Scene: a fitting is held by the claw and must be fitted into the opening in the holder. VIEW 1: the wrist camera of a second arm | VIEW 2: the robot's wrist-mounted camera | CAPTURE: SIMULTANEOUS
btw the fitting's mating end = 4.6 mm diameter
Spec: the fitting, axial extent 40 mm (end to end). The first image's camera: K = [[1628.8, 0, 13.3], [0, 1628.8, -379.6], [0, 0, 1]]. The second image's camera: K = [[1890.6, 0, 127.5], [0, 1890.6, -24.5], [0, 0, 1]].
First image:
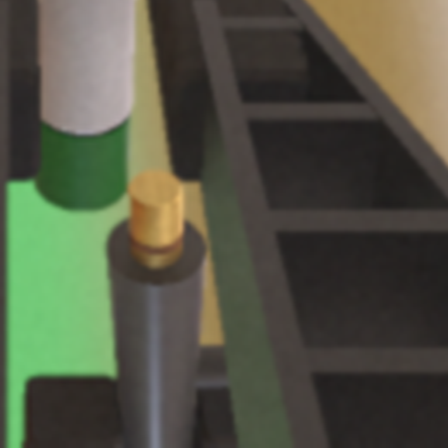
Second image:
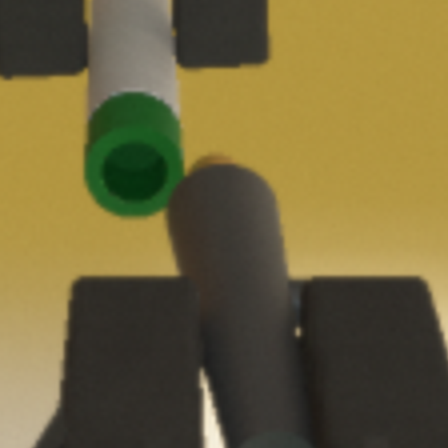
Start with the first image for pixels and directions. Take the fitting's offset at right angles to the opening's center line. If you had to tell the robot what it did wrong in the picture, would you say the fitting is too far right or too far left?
I'd say it's too far right.
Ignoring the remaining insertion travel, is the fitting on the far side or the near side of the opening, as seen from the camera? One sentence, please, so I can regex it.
It is on the far side.
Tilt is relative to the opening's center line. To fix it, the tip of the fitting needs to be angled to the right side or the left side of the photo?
It needs to be angled to the right side.
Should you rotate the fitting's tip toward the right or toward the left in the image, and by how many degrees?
Toward the right, 2°
